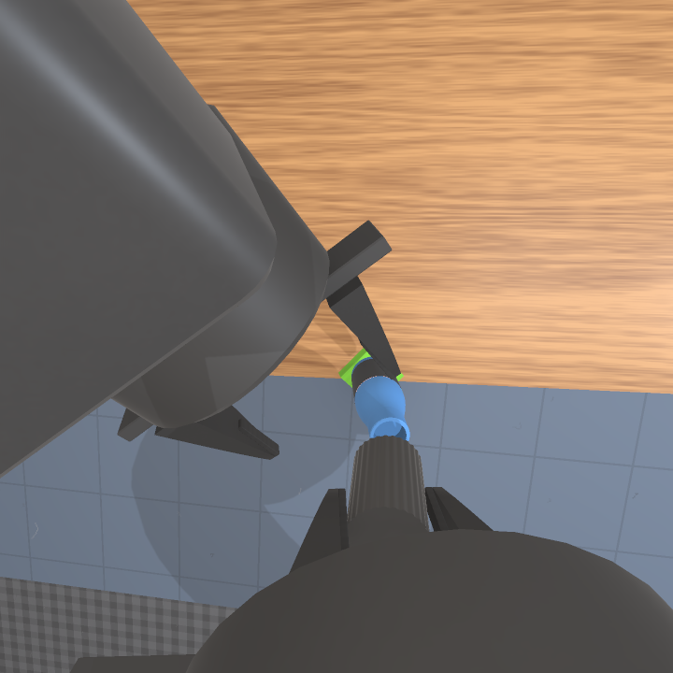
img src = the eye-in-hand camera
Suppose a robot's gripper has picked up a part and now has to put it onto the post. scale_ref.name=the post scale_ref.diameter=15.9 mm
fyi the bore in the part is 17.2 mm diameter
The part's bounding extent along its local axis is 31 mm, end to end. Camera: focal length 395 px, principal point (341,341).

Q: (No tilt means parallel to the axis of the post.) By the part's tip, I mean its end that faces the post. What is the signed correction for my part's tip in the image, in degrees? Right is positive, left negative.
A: -10°
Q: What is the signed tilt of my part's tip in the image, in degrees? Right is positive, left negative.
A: 10°
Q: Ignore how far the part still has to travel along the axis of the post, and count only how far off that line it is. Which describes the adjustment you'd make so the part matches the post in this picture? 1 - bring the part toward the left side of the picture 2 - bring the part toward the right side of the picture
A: 2
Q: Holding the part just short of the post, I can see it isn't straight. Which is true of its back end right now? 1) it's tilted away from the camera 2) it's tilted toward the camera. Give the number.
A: 1
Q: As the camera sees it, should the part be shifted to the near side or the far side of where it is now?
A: the far side
